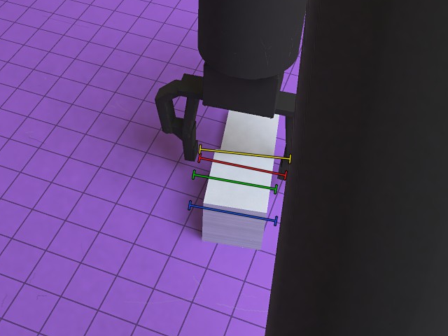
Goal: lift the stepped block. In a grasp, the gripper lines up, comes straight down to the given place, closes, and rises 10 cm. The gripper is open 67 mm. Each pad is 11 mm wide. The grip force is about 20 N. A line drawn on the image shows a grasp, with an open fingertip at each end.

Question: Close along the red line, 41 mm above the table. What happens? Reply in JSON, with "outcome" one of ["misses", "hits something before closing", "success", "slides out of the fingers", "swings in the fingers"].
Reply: {"outcome": "success"}
